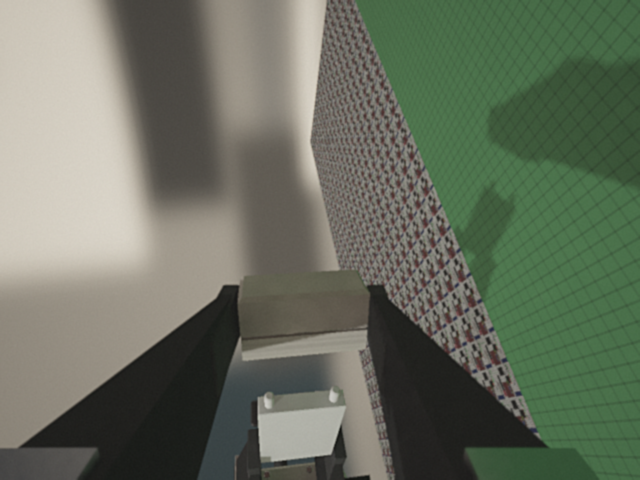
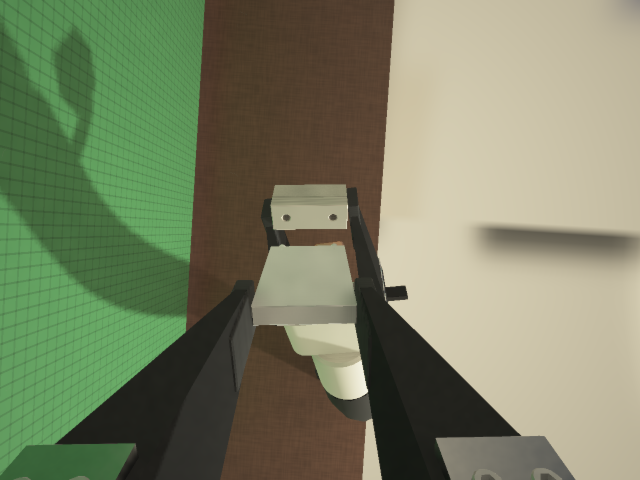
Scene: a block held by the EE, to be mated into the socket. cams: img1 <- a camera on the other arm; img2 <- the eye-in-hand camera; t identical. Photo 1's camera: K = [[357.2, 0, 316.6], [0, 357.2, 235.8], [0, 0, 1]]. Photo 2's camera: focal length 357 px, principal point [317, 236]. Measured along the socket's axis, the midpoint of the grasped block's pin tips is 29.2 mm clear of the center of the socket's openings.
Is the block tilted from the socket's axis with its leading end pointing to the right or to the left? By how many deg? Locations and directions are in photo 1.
Right, 3°
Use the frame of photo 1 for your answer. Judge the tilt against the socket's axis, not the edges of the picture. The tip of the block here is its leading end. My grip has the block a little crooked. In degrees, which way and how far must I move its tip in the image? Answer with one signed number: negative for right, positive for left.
3°
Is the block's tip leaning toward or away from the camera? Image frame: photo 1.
It's leaning toward the camera.
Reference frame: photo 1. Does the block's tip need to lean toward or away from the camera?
It needs to lean away from the camera.
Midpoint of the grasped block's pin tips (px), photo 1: [302, 392]
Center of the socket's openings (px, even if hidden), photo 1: [303, 340]
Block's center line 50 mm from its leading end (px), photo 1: [297, 435]
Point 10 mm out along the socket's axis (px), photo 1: [303, 358]
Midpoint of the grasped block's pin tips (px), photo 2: [308, 247]
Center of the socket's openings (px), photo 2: [309, 217]
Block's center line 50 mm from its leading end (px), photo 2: [305, 286]
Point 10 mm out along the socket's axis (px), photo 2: [309, 227]
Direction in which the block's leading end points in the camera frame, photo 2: [0.00, -0.33, 0.94]
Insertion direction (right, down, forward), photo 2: [0.02, -0.61, 0.79]
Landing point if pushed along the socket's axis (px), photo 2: [309, 218]
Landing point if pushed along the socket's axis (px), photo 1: [302, 340]
